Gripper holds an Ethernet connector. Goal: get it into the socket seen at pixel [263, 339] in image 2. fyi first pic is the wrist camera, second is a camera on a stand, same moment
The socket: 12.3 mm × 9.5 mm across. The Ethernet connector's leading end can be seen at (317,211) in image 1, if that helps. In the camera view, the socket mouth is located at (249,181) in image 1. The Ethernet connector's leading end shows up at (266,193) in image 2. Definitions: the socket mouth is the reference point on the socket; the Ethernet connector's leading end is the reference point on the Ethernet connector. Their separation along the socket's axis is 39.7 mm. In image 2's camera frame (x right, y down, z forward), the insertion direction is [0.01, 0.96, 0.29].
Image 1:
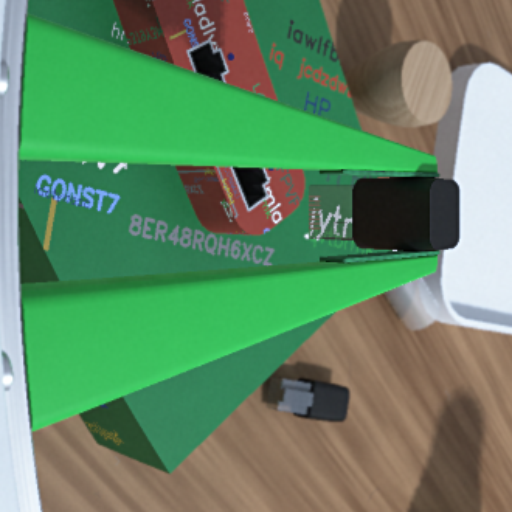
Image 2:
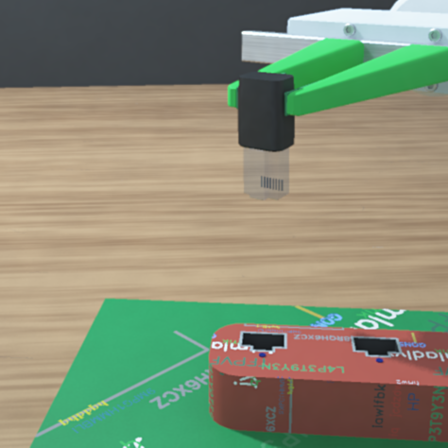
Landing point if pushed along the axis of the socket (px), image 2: (264,314)
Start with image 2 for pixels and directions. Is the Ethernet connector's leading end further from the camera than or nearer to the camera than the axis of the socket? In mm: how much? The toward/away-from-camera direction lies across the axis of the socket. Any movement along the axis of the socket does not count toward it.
15.4 mm further
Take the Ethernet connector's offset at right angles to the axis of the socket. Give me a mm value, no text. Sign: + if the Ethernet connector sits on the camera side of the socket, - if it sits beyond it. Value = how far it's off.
-15.4
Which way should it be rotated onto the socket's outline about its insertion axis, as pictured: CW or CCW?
CCW
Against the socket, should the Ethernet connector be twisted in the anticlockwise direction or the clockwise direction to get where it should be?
anticlockwise
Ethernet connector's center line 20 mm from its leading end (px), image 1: (386,213)
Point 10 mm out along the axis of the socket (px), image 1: (274,181)
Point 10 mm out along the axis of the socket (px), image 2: (263,308)
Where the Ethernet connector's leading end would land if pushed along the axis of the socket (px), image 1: (210,210)
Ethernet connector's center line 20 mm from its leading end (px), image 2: (266,128)
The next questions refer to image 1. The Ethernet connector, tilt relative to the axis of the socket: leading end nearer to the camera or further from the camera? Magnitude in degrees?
1.3 deg nearer
